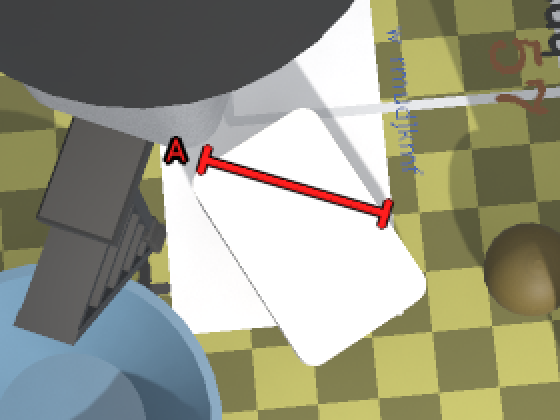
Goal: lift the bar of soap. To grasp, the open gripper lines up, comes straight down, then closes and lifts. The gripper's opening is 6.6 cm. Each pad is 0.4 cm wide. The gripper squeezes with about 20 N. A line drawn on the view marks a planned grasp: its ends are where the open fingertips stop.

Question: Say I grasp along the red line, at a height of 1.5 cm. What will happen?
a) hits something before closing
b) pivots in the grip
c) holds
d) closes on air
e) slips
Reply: a
